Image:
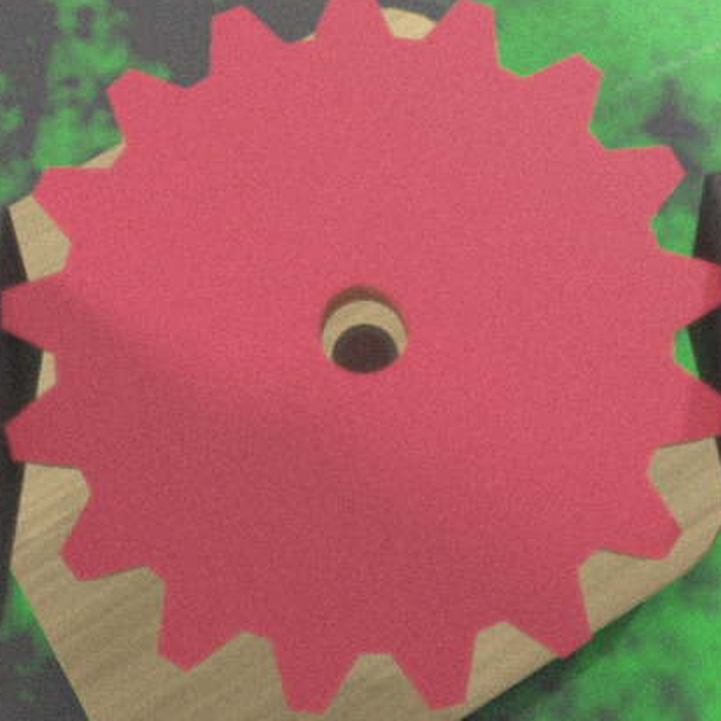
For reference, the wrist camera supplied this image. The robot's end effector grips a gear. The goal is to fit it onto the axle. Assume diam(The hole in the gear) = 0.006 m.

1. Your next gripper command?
It's lined up and straight, so push it straight on.

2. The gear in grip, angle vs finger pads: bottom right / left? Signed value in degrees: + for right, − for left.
0
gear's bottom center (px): [364, 342]
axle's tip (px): [365, 356]
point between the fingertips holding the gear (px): [361, 263]
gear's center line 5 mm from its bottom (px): [363, 333]
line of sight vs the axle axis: 7 degrees
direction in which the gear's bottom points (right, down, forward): [0.01, 0.25, 0.97]

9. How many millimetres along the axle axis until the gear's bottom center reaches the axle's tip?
Unclear from nearly end-on: roughly 3 to 15 mm. A side view would help.
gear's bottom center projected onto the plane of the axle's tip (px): [364, 355]
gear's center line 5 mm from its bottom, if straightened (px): [363, 333]
